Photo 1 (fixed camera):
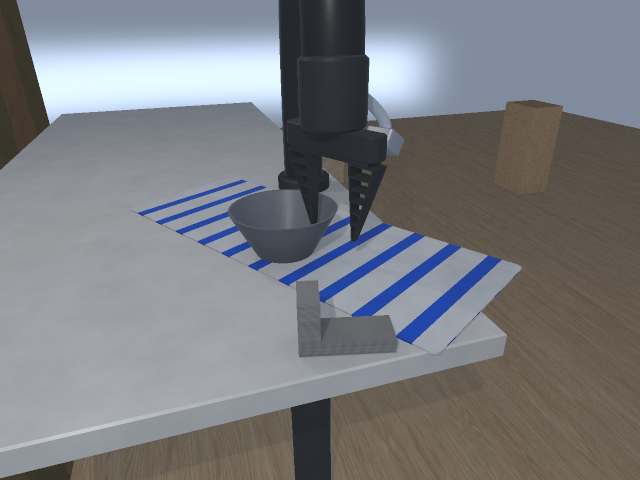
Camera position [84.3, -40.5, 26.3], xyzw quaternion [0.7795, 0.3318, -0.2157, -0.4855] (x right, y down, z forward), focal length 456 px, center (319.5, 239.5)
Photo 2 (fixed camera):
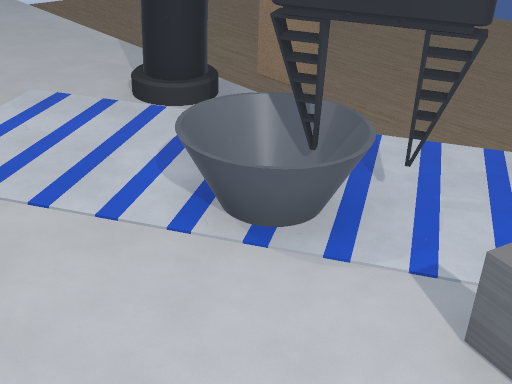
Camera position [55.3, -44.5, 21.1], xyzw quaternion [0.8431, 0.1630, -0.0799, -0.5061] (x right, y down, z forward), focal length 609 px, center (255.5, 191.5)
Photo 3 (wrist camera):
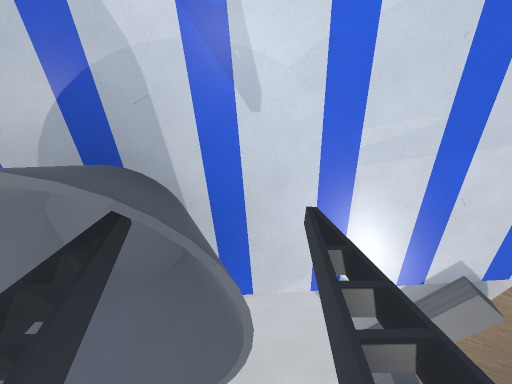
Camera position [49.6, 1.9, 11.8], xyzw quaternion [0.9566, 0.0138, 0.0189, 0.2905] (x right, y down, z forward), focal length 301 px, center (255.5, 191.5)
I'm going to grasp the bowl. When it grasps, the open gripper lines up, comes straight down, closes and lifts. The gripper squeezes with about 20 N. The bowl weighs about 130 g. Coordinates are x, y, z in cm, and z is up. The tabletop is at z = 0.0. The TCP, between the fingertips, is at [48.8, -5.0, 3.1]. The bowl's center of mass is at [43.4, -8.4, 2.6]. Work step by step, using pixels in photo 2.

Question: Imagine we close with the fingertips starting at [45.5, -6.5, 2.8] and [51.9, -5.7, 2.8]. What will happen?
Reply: Open fingertips: [309, 158] and [401, 171]
Their height above the table: 2.8 cm
Way in: clear.
The fingers overlap it by 2.9 cm from their tips.
Width at the pads: 2.2 cm
Once gripped, the pads press on it about 20° from head-on.
Weight: about 130 g
Center of mass: [273, 167], 5.7 cm horizontally from the middle of where it's gripped
That's more twist than the pads can resist.
Answer: It swings in the fingers, since they grip too far from its center of mass.
